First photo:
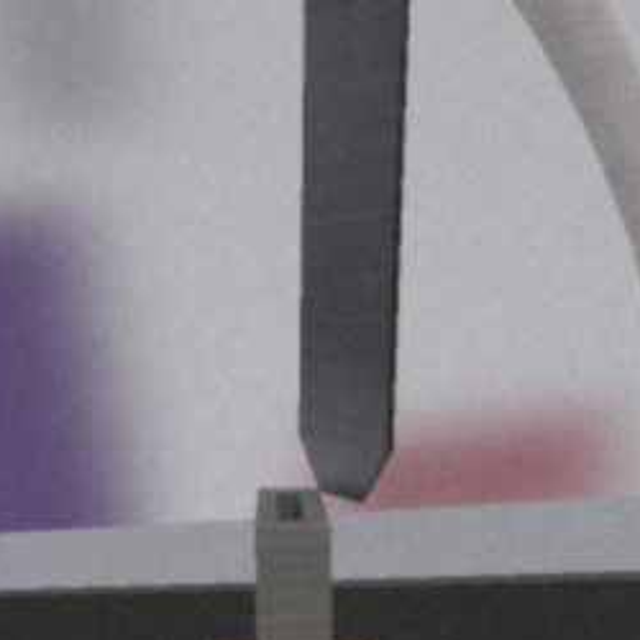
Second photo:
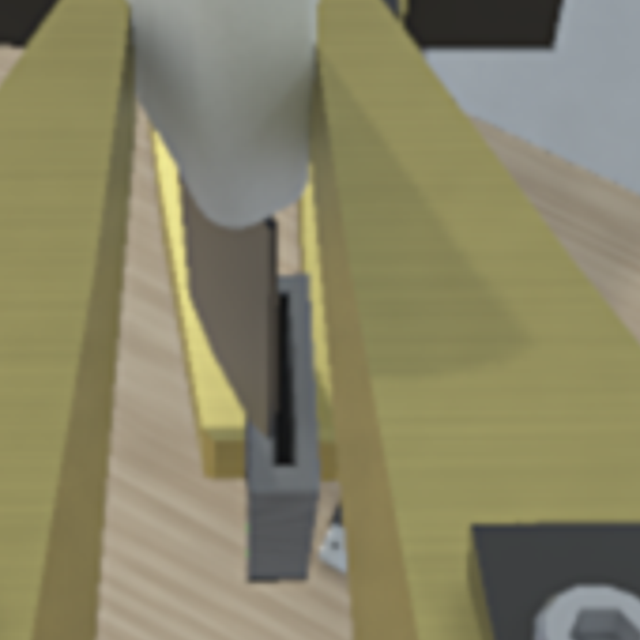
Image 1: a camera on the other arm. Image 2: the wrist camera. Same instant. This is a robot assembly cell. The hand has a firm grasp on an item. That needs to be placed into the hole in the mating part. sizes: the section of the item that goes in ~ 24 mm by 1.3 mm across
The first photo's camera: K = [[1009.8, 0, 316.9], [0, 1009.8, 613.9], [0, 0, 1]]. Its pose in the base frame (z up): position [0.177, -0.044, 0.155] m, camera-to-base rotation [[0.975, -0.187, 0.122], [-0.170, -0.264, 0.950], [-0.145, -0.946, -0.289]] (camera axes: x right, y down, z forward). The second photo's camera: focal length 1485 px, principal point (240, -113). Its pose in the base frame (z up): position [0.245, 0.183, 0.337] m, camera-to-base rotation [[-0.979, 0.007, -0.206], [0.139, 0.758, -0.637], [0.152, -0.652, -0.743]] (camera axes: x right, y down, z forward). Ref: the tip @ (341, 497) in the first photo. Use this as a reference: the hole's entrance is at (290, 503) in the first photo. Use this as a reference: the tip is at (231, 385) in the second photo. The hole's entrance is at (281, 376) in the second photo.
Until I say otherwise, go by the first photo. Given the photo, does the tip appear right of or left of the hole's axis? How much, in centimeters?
0.74 cm right
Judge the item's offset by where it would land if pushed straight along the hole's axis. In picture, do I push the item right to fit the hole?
No
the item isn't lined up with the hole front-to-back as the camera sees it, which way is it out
back, away from the camera
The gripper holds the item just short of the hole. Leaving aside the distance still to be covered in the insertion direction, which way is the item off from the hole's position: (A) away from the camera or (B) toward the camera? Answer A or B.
A
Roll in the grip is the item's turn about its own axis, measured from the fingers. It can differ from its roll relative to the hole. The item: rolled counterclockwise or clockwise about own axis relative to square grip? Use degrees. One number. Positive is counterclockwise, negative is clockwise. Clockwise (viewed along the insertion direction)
+27
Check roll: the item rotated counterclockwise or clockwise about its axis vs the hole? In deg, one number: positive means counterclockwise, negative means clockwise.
+27
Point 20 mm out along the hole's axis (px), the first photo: (289, 360)
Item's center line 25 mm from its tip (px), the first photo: (345, 318)
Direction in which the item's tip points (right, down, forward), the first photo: [-0.02, 0.96, 0.27]
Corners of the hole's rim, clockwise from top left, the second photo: (268, 292), (290, 292), (296, 466), (272, 466)
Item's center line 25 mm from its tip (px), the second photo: (228, 312)
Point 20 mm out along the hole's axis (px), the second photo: (285, 318)
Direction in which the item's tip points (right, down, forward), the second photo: [0.01, 0.64, 0.77]
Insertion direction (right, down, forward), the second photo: [-0.01, 0.64, 0.77]
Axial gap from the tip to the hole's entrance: 0.06 cm
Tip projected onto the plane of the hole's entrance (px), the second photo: (231, 386)
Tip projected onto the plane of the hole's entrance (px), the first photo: (341, 501)
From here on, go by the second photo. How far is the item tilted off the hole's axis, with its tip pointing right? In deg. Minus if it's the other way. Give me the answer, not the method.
+1
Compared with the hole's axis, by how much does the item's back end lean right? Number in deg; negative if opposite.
-1
